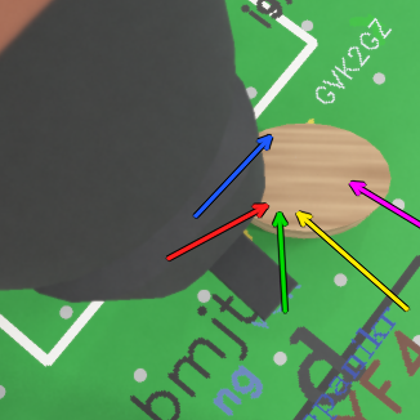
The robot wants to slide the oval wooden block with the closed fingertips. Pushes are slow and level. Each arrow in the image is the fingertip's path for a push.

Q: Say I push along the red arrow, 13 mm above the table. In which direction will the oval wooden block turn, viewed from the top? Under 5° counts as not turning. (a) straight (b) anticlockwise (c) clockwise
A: a
